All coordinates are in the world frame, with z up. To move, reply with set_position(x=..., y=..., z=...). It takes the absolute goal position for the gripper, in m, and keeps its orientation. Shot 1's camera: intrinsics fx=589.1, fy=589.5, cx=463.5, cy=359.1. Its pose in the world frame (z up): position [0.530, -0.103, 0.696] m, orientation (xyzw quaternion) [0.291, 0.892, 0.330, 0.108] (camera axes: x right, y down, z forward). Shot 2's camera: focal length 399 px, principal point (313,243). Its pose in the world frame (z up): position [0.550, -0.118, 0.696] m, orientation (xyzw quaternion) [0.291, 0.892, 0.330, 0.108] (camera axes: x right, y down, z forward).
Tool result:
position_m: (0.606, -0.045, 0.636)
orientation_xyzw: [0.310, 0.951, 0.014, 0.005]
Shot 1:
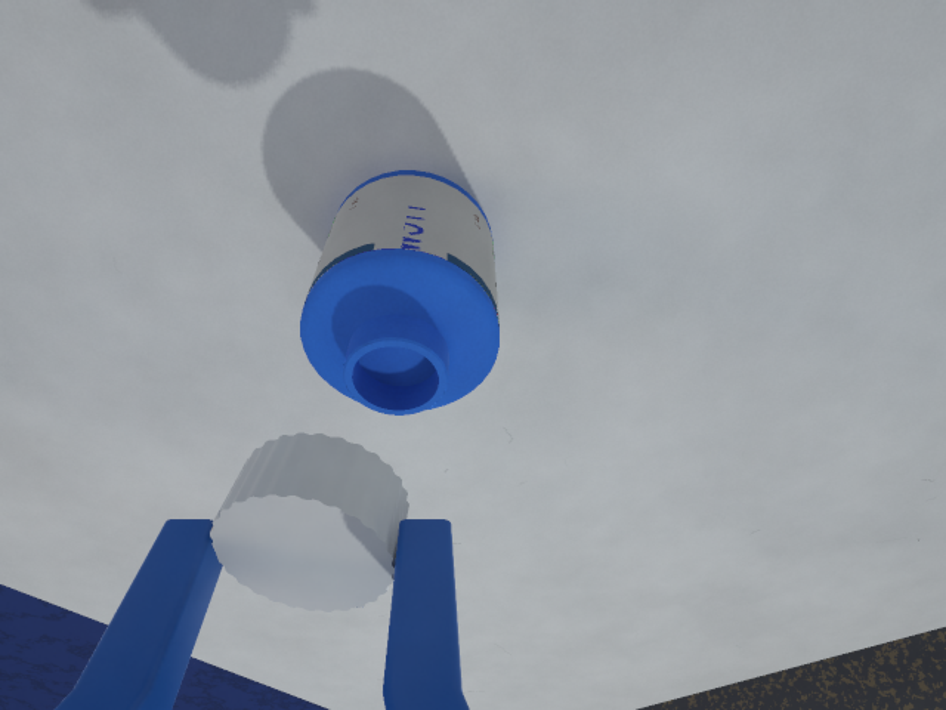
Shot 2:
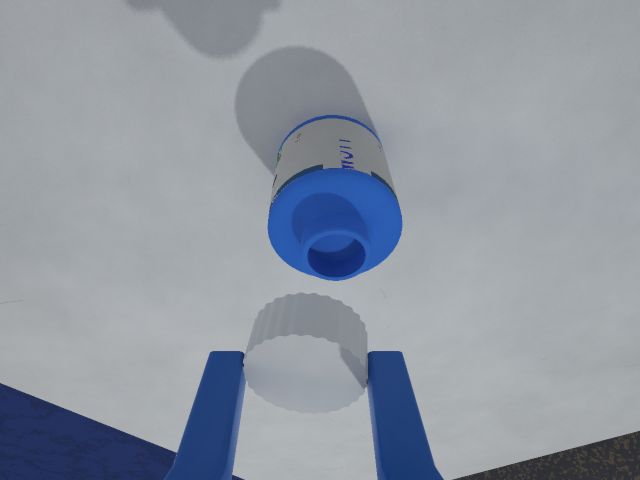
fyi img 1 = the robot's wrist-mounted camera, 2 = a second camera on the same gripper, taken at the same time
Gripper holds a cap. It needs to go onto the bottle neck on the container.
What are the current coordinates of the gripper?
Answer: (0.606, -0.045, 0.636)
